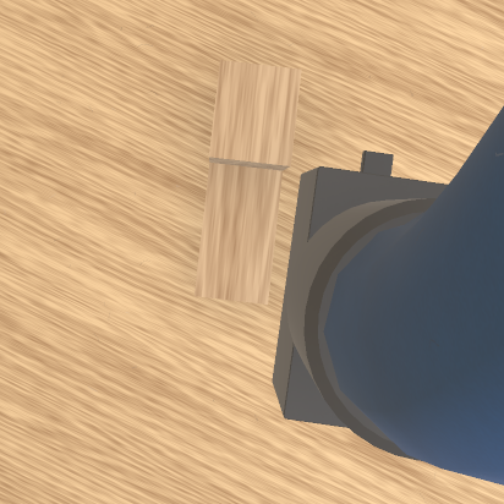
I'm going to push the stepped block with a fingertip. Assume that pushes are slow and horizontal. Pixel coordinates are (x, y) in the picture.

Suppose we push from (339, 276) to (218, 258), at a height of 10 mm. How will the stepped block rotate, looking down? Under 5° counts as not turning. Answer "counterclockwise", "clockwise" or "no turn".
clockwise
